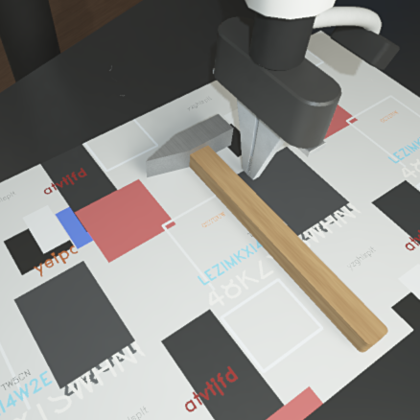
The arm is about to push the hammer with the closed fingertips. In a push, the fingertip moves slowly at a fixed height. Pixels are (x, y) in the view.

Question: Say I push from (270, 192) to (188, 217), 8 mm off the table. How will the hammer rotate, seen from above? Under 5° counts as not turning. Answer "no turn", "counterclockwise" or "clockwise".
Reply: clockwise
